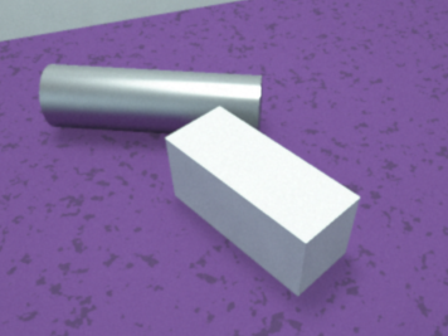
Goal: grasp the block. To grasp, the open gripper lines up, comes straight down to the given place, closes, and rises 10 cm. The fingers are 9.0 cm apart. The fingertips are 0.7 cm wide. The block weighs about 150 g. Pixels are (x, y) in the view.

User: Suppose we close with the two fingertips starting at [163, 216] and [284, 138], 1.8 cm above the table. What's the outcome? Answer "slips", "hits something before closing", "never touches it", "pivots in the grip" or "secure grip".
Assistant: secure grip
